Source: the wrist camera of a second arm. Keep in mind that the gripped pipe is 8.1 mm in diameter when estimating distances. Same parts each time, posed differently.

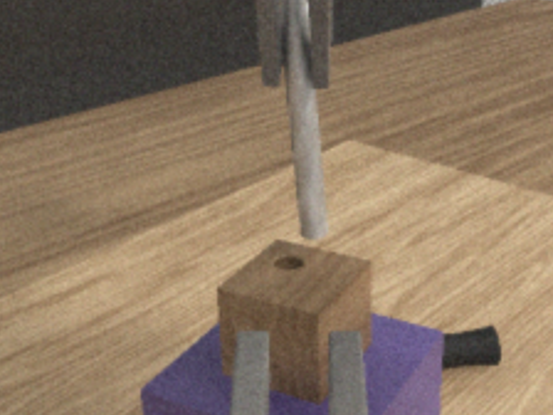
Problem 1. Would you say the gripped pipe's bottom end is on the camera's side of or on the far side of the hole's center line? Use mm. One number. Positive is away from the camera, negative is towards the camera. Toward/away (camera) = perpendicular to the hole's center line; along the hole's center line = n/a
1.1
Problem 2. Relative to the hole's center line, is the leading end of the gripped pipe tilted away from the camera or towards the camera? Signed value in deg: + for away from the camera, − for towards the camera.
-0.4
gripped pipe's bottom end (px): (314, 232)
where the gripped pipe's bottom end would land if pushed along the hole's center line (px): (315, 259)
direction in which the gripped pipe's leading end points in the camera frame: [0.09, 0.92, 0.38]

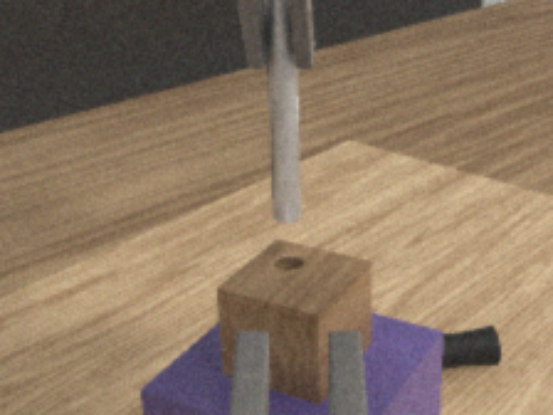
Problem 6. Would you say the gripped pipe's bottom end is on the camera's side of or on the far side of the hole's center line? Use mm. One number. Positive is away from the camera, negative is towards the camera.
0.0
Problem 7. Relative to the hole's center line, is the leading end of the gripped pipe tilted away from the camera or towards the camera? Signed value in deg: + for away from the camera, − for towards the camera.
0.0
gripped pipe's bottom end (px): (287, 217)
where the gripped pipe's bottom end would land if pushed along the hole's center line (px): (288, 262)
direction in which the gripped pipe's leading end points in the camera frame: [0.03, 0.92, 0.39]

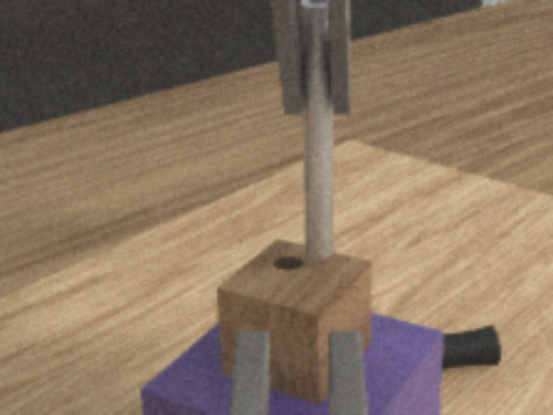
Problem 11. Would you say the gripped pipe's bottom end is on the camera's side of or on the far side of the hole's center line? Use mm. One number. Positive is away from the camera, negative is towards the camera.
-3.6
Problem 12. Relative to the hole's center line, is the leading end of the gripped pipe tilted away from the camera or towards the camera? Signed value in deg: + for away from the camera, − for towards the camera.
7.0
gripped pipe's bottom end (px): (319, 251)
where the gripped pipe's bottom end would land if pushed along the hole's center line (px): (320, 267)
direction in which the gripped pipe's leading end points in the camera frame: [0.02, 0.87, 0.50]
